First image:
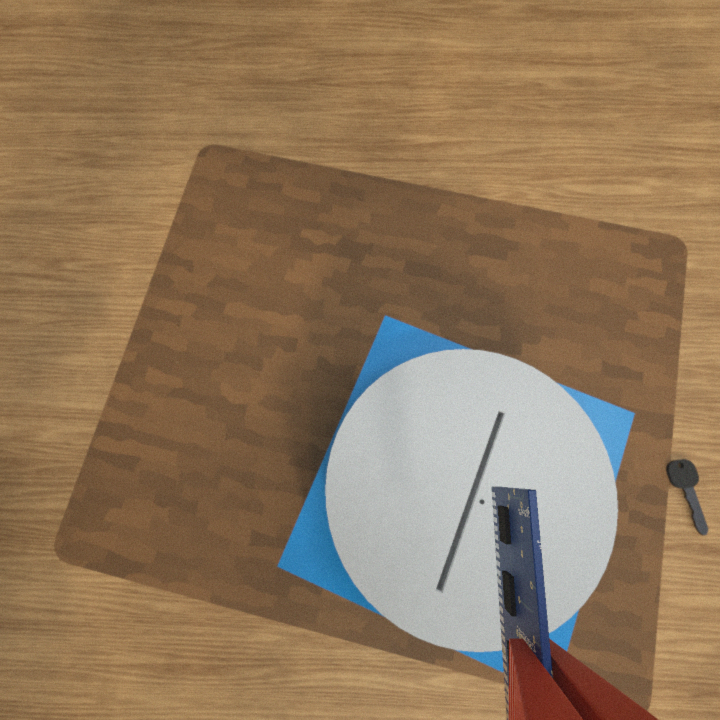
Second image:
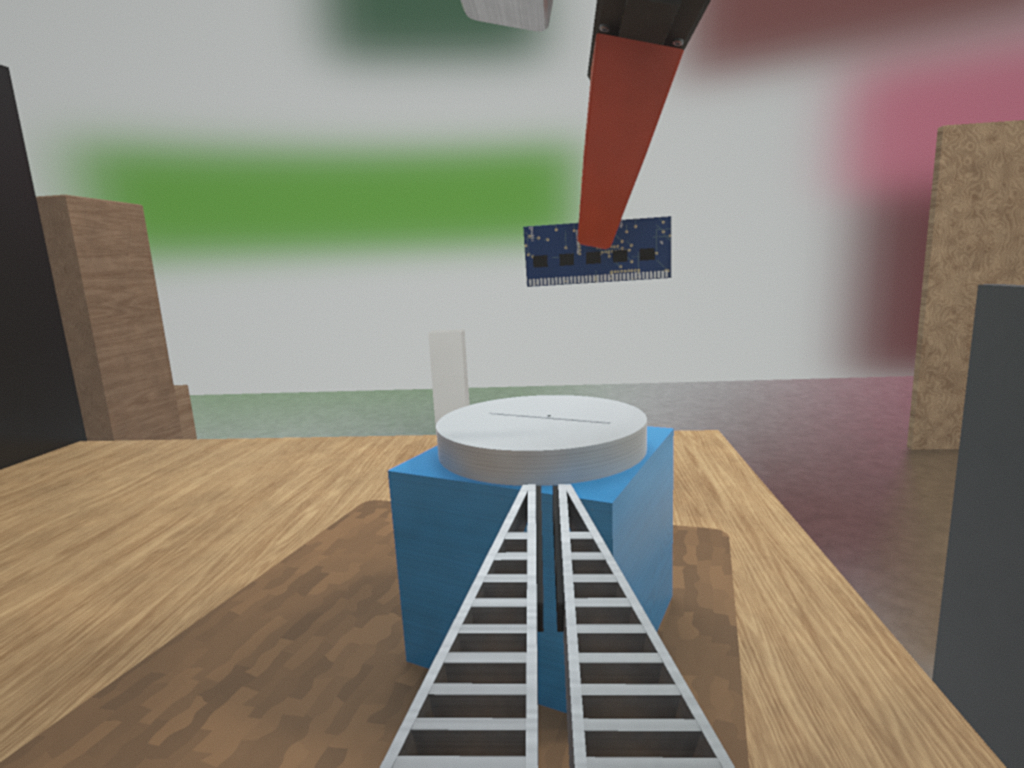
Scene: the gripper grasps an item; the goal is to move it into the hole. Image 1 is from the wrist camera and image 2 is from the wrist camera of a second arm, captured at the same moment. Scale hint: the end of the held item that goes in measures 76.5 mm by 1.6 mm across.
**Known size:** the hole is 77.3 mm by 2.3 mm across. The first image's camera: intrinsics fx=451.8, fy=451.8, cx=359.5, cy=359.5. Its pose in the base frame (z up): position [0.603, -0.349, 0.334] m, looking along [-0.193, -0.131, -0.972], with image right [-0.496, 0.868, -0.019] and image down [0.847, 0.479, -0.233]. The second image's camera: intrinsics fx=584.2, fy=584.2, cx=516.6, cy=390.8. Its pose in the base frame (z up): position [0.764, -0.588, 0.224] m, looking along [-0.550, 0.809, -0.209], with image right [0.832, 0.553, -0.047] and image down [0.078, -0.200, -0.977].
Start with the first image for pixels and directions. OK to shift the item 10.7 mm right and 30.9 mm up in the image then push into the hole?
Not yet. Swing the item's tail end 2° right, pivoting on its leading end. Twist it 23° clockwise, as seen from its tail end. Then make that move, and guide it straight in.
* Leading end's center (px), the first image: (505, 654)
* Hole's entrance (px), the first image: (471, 497)
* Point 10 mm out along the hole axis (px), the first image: (477, 499)
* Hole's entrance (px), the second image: (546, 417)
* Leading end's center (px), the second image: (598, 282)
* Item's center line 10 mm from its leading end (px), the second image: (597, 263)
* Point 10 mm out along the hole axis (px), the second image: (545, 401)
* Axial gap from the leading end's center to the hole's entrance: 76.8 mm
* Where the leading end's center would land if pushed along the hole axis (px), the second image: (600, 421)
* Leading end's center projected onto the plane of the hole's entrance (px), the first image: (449, 577)
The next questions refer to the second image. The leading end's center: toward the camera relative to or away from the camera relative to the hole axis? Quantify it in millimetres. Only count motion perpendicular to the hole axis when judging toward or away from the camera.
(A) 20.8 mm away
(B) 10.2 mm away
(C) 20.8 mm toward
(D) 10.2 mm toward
D
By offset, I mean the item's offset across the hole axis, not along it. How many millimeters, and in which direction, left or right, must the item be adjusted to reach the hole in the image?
31.1 mm, left
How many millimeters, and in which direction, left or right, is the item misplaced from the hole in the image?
31.1 mm, right
